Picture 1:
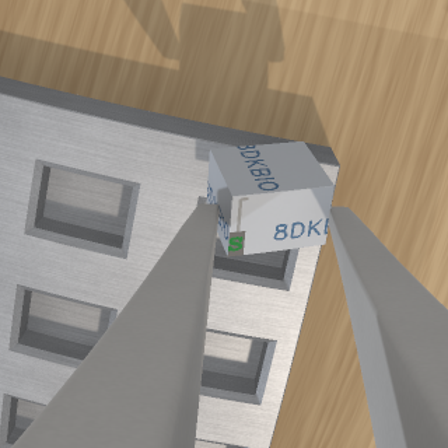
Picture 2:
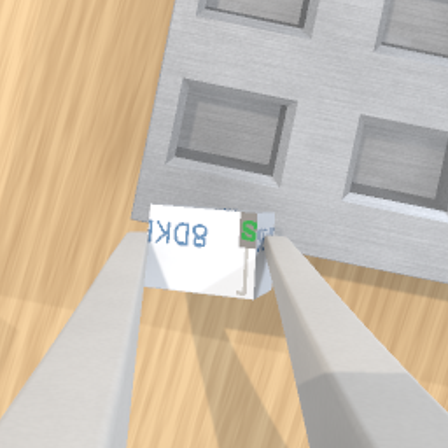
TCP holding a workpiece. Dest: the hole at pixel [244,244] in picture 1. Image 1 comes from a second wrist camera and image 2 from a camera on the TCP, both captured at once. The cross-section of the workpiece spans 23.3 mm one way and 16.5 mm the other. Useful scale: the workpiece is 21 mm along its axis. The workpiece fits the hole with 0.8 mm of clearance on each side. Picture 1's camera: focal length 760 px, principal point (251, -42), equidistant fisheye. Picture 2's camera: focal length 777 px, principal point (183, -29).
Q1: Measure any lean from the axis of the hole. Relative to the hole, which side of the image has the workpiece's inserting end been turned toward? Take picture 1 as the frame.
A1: Left
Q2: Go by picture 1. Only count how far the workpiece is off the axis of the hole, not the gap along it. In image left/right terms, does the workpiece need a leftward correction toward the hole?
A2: Yes
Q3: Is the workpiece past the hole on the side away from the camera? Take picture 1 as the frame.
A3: No
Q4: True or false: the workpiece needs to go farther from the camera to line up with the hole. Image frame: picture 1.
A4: True
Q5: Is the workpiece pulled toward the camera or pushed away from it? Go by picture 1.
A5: pulled
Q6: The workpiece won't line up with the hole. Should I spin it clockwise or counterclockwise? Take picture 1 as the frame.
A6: Spin it 10° clockwise.
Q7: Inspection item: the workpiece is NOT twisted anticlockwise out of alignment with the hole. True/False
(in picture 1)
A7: False
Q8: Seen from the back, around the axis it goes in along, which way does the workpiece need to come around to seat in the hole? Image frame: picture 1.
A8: Clockwise
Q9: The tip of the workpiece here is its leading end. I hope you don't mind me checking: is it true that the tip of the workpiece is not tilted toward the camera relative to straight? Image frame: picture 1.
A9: No
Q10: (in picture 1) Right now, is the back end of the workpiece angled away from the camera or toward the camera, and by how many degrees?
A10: Away from the camera, 19 degrees
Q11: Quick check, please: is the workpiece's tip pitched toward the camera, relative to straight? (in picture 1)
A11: Yes
